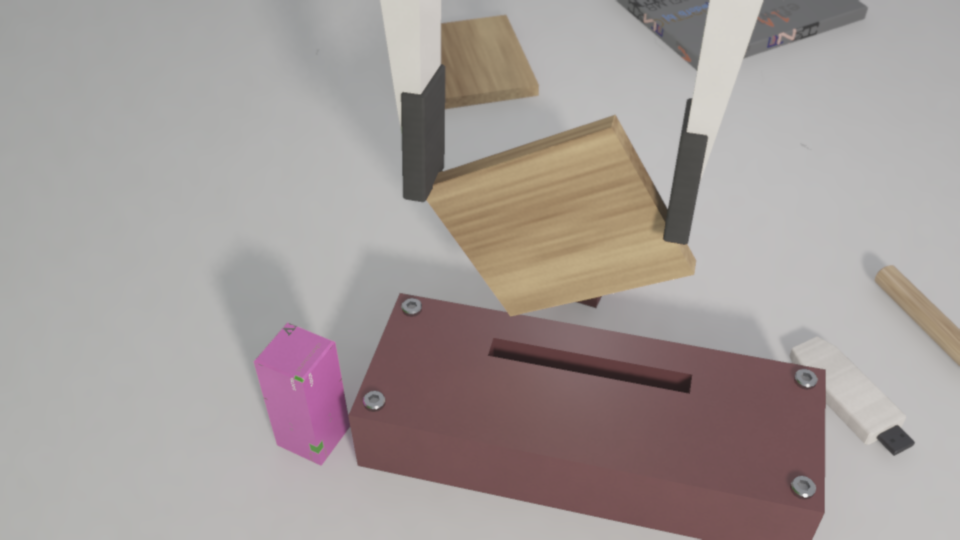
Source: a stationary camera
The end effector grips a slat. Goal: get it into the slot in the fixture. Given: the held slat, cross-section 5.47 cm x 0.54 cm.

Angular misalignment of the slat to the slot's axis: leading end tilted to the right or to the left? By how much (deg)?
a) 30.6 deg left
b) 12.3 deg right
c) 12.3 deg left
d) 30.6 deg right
d
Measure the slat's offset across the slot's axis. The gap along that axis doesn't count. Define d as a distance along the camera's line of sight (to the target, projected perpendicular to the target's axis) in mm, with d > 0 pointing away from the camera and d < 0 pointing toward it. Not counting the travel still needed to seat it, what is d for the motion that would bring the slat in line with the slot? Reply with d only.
-9
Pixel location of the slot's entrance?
(589, 365)
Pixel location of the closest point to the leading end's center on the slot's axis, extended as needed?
(594, 314)
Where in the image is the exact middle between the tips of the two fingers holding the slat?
(548, 202)
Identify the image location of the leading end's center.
(599, 290)
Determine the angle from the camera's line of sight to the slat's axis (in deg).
54.0 deg
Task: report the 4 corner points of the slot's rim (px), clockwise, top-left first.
(493, 337), (692, 374), (689, 393), (487, 355)
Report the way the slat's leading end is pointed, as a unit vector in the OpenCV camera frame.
[0.50, 0.69, 0.52]
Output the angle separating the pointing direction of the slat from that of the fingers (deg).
31.8 deg
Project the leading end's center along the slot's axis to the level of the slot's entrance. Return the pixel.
(593, 340)
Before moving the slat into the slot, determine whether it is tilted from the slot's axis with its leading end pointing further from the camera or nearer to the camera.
nearer
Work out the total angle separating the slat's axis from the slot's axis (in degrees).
30.8 deg
